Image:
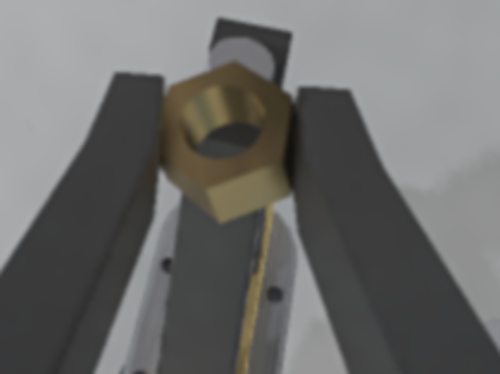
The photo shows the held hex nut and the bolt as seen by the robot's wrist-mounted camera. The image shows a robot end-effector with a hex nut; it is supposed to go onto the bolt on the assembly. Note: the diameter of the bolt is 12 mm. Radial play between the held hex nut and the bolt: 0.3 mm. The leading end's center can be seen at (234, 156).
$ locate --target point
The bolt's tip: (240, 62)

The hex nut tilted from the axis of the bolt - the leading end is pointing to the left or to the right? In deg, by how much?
Right, 14 degrees

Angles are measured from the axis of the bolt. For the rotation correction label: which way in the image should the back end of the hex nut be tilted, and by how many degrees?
Right, 14°

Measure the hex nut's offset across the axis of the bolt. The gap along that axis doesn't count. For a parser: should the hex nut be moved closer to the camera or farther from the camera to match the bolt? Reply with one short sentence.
It should be moved farther from the camera.

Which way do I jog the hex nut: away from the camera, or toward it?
away

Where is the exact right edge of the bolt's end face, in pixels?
(273, 67)

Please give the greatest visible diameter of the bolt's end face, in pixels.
66 px

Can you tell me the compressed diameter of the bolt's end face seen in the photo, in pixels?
52 px

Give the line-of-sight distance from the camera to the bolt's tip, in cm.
14.5 cm

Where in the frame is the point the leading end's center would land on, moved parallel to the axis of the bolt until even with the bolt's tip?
(233, 165)
